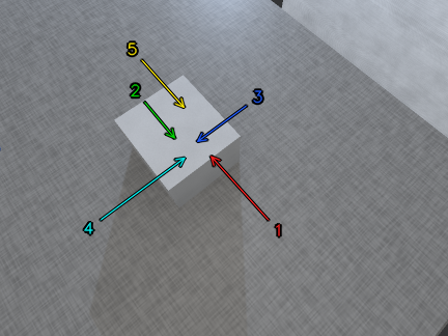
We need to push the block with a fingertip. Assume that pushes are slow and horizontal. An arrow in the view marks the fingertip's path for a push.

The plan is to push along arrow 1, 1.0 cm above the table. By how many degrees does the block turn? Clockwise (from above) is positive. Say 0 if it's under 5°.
-12
